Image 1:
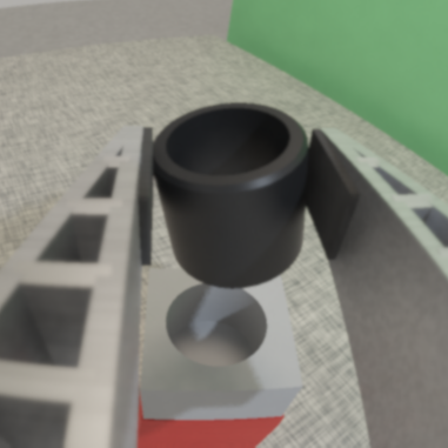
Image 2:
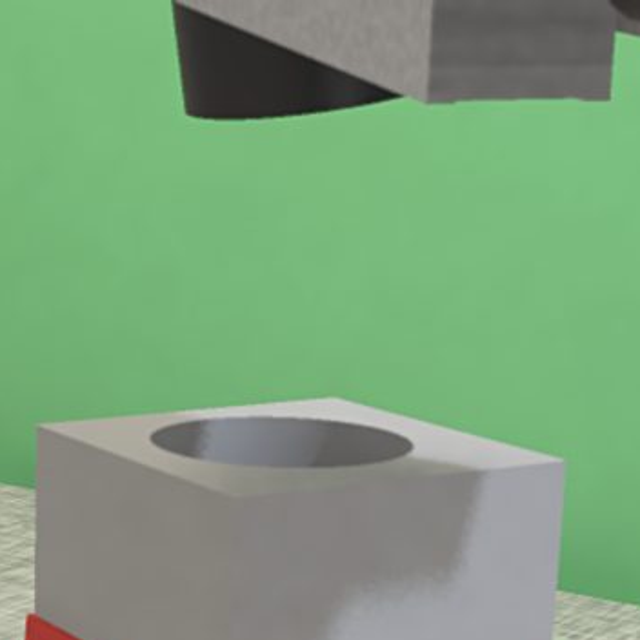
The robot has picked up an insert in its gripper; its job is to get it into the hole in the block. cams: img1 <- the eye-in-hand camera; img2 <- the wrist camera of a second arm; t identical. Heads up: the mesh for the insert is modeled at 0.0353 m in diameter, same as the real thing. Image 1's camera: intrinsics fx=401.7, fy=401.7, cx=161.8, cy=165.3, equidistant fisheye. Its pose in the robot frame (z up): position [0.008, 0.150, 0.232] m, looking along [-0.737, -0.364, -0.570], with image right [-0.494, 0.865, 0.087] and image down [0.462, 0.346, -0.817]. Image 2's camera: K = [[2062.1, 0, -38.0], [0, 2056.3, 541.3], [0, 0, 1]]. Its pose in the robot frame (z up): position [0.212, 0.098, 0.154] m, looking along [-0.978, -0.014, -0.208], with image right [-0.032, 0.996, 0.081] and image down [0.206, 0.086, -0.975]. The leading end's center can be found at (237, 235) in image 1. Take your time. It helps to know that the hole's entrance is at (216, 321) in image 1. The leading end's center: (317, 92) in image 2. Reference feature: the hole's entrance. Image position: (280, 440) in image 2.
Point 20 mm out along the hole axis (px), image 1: (223, 287)
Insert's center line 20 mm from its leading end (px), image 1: (231, 175)
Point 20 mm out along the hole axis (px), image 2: (286, 298)
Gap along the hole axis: 48 mm
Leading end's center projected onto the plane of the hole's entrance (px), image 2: (301, 445)
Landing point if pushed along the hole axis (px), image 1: (219, 331)

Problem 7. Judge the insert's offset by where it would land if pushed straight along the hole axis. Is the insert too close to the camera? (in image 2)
Yes.

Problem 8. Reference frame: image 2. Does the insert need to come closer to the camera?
No.

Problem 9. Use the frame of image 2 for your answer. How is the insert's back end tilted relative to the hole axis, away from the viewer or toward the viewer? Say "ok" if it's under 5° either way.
Toward

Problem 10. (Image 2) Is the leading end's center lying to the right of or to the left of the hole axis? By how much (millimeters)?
3 mm right

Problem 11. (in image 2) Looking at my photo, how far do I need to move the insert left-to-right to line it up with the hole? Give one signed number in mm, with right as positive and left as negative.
-3 mm

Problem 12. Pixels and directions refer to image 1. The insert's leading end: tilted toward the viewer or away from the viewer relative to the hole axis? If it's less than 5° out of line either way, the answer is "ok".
ok

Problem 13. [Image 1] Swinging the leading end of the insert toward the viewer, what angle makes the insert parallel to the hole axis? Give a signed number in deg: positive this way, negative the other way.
3
